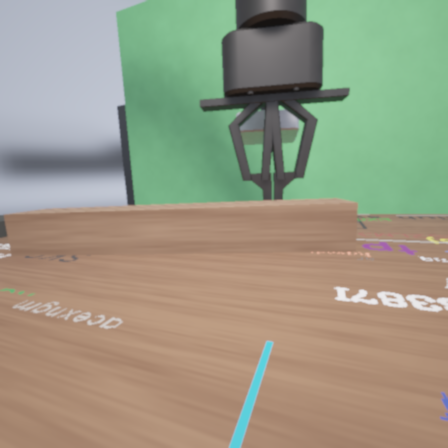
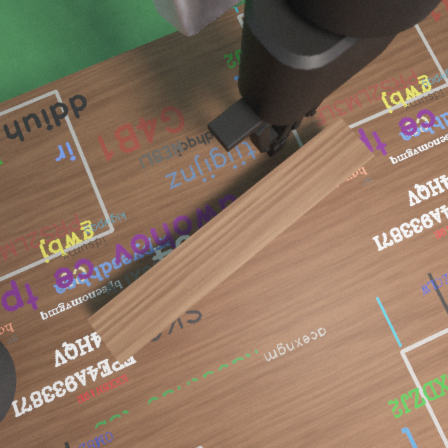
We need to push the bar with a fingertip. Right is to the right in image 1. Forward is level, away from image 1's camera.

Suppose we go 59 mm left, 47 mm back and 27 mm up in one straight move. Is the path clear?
No
